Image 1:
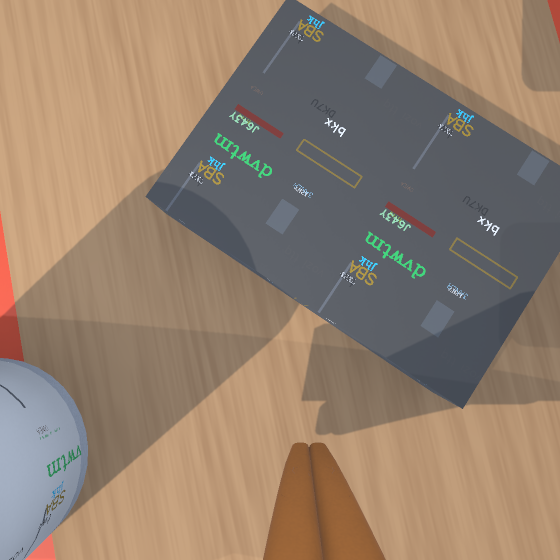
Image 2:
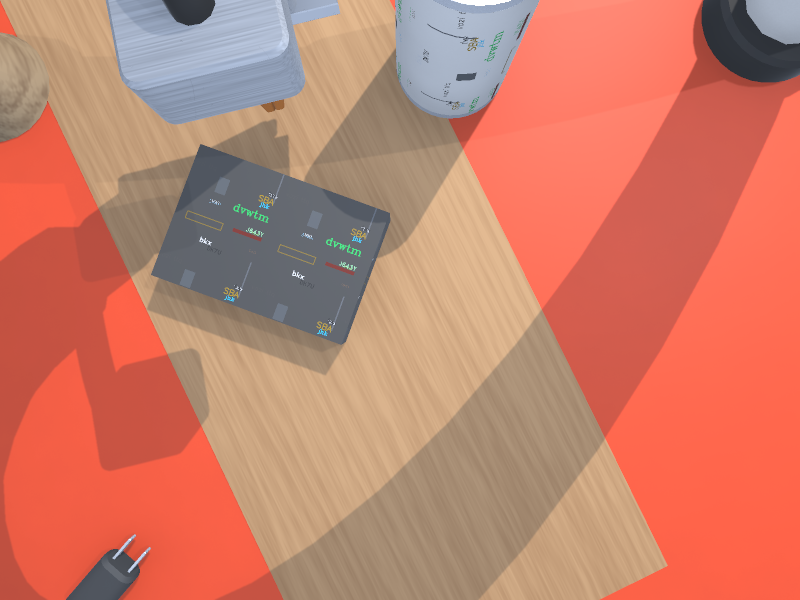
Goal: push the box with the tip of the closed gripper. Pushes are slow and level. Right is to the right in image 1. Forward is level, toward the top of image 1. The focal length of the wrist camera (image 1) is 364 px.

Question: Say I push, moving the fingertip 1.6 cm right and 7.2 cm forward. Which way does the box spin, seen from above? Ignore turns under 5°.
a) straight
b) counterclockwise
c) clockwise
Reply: a

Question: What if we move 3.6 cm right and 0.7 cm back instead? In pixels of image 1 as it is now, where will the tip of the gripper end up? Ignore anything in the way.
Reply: (413, 475)

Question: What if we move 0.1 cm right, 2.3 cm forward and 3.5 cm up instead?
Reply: (324, 413)
